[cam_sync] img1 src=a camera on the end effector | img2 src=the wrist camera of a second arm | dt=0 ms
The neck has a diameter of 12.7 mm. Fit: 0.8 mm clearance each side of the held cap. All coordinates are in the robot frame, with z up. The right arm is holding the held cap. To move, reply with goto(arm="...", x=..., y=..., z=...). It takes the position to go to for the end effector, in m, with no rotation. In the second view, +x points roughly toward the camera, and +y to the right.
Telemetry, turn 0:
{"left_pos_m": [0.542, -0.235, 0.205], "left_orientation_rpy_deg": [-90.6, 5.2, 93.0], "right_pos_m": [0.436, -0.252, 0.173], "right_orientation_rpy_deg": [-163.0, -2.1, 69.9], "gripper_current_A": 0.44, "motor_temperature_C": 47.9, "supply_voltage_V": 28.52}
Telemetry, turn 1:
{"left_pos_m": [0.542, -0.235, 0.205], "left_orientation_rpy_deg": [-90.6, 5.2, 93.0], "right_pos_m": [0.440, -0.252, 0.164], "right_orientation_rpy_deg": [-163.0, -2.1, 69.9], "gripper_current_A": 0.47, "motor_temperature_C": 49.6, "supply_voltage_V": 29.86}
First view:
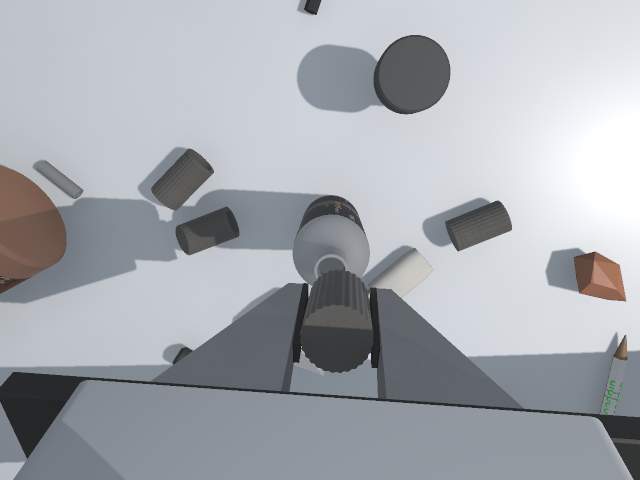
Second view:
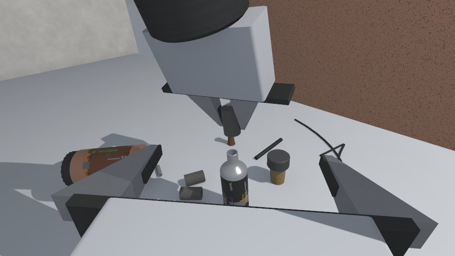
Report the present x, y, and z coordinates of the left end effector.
[0.542, -0.235, 0.205]
